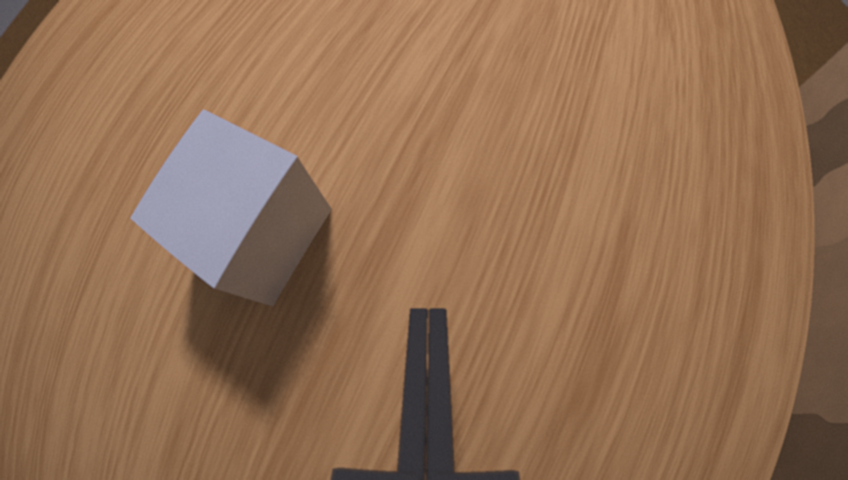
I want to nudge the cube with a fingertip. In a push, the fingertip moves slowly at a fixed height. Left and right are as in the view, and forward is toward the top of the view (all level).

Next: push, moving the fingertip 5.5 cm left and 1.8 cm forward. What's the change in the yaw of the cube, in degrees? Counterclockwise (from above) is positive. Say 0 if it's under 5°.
-14

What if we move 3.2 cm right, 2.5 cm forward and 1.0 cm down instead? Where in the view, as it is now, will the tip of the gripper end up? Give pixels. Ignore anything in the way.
(524, 251)

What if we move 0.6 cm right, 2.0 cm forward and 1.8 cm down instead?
(446, 270)

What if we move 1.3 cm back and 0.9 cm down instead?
(426, 370)

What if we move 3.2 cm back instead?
(428, 433)
